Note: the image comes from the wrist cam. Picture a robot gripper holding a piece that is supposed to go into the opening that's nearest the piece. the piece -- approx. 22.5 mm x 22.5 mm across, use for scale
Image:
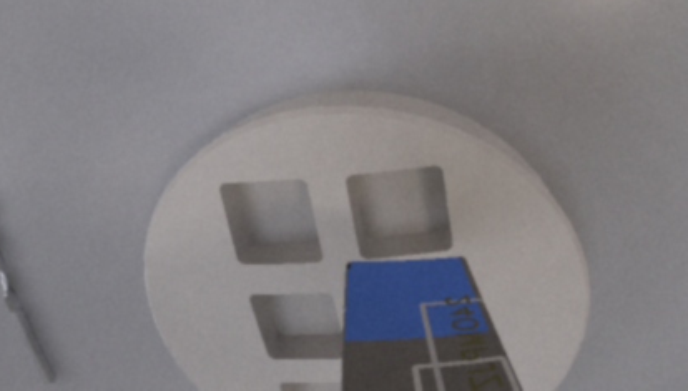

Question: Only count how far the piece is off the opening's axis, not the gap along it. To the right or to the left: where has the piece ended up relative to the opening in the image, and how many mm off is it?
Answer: To the right, 2.3 mm
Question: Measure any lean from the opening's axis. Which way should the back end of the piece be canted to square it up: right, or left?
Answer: It should be canted left.
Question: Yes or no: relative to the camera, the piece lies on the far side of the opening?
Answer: Yes
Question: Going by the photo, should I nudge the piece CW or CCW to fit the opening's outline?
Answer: Nudge it 7° CCW.
